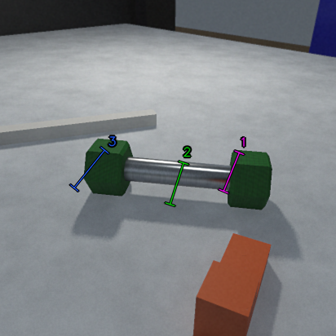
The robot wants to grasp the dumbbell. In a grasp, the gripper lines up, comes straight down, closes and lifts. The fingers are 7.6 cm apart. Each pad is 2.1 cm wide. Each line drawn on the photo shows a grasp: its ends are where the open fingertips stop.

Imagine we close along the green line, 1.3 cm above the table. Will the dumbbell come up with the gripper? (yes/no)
yes
